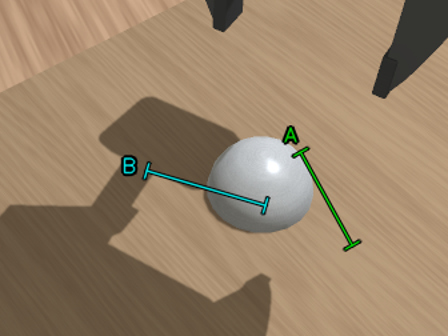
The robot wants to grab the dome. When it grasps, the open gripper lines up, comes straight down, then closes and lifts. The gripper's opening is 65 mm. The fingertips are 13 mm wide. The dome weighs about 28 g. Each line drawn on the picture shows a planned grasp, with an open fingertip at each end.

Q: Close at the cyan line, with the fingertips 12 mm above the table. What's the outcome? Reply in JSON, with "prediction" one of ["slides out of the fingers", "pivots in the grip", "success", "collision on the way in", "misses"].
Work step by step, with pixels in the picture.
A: Open fingertips: [146, 170] and [265, 205]
Way in: a finger hits the dome at [273, 179].
Answer: {"prediction": "collision on the way in"}
